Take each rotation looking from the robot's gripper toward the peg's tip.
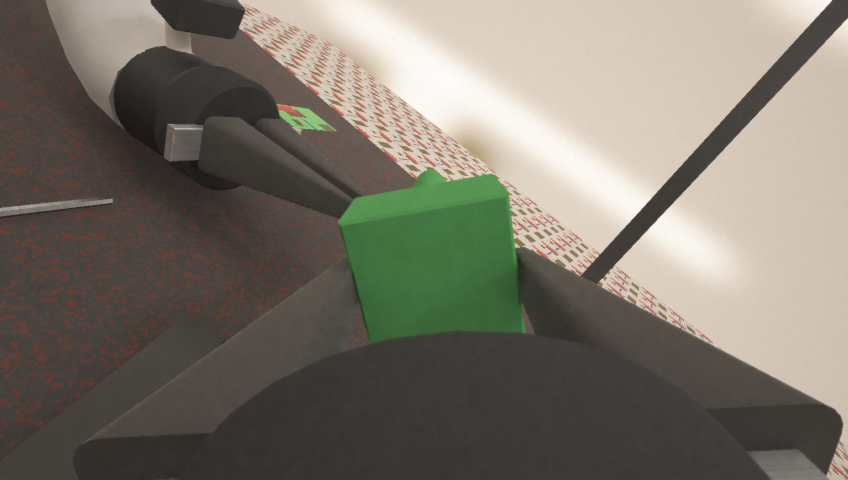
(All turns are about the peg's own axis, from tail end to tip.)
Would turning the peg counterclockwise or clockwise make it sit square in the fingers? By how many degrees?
7.3° clockwise

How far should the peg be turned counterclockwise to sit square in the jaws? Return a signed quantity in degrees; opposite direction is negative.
-7.3
